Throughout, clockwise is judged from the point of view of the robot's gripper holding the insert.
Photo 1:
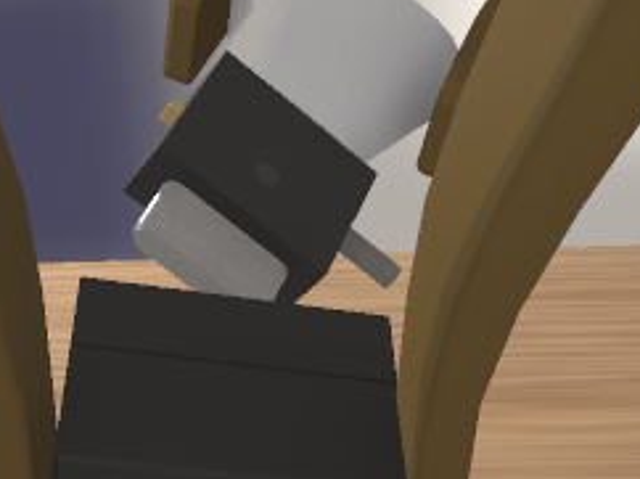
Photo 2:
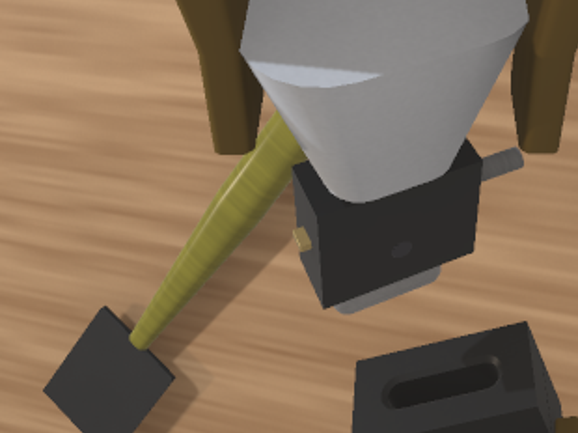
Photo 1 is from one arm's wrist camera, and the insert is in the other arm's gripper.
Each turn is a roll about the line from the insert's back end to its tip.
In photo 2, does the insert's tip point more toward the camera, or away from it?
away

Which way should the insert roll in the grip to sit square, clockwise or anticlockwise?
clockwise

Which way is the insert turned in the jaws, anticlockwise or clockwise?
anticlockwise
